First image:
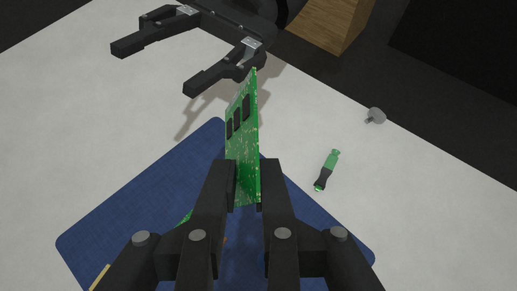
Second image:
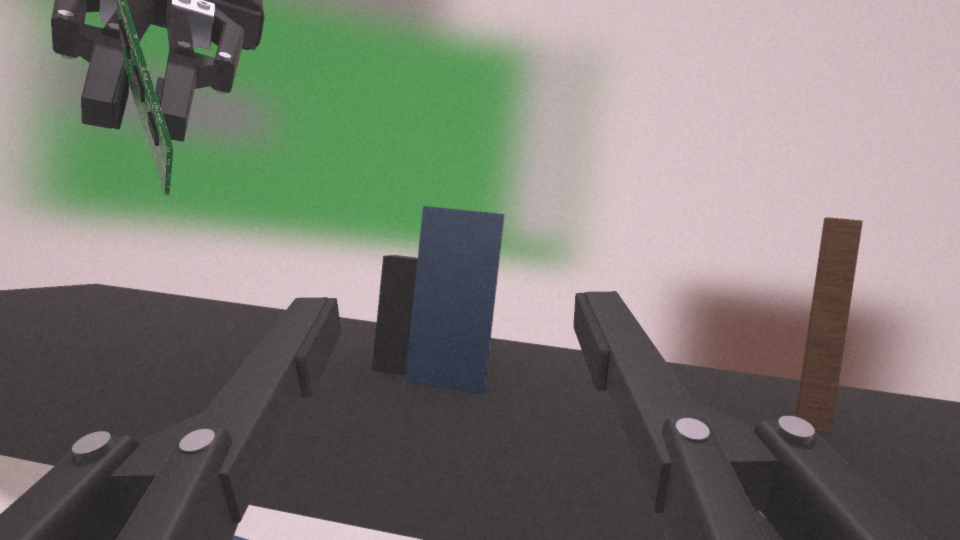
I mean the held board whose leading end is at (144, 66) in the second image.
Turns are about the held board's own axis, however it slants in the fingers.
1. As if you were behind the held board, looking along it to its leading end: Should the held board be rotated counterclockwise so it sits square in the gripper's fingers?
yes
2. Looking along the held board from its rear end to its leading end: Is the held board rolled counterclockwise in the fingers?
no
